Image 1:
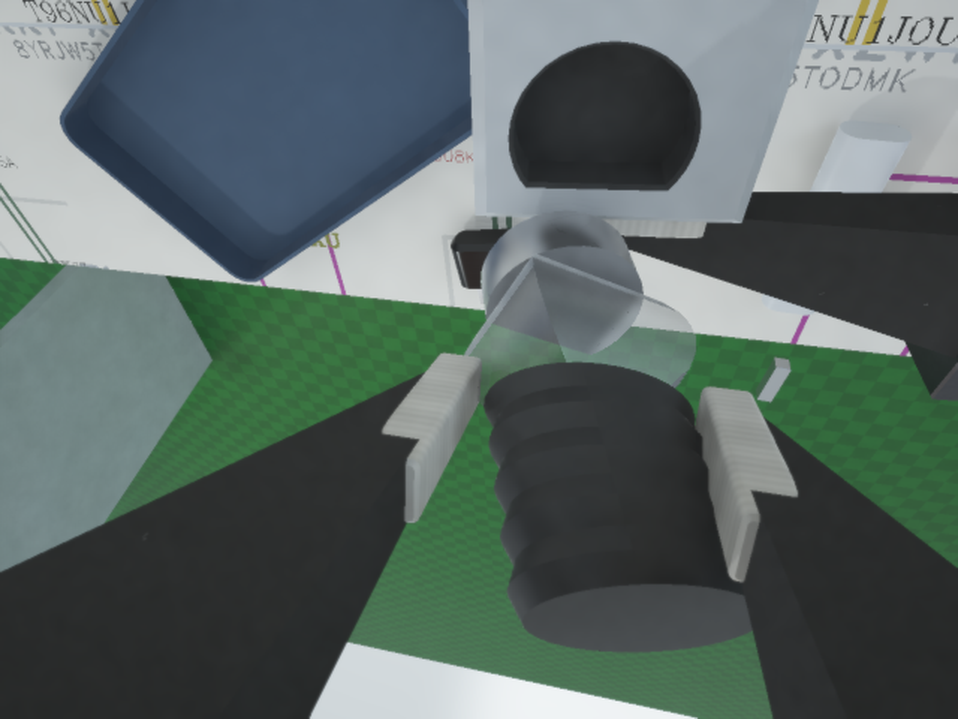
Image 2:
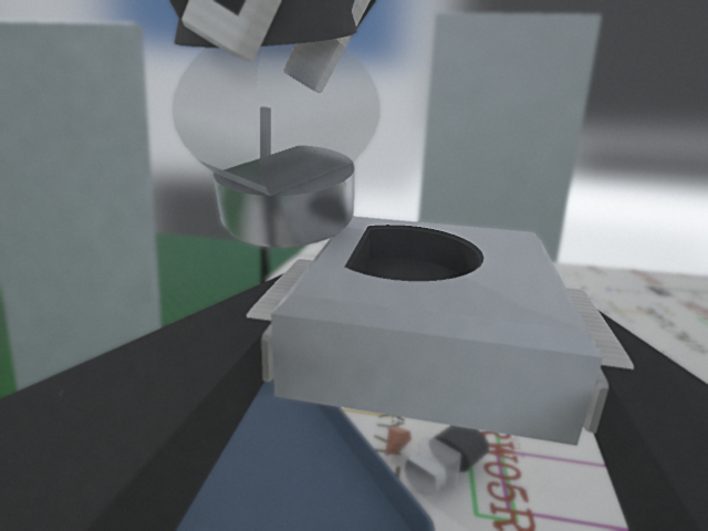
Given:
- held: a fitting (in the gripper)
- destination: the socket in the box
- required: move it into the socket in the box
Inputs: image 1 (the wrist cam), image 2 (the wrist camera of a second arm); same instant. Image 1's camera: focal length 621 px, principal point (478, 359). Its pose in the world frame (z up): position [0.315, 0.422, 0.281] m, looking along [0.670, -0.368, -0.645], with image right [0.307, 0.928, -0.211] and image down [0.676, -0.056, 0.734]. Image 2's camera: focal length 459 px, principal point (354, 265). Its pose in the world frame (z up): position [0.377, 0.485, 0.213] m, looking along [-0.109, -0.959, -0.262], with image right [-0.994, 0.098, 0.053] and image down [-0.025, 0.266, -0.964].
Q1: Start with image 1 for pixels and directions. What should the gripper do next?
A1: Swing the fitting's tail end 10 deg to the left, pivoting on its tip. Twist it 29 deg anticlockwise, as seen from its tail end. Shift the fitting 8.4 mm to the right and 22.2 mm toward the viewer. Then slide it straight in.
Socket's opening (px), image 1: (602, 140)
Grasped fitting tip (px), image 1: (553, 270)
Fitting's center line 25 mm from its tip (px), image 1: (583, 380)
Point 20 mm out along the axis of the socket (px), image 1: (610, 221)
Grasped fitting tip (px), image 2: (289, 216)
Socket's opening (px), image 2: (403, 248)
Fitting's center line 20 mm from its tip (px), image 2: (280, 110)
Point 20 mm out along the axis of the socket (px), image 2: (412, 131)
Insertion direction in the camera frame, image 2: [-0.03, 0.92, 0.39]
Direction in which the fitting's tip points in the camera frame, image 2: [0.00, 0.84, 0.54]
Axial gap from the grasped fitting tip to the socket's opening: 2.3 mm
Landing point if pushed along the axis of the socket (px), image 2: (289, 227)
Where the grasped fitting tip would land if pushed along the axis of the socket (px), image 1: (553, 262)
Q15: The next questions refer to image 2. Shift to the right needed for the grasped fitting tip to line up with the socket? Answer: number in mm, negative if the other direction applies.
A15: +21.4
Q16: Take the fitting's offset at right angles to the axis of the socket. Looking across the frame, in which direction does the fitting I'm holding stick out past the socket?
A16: To the left.
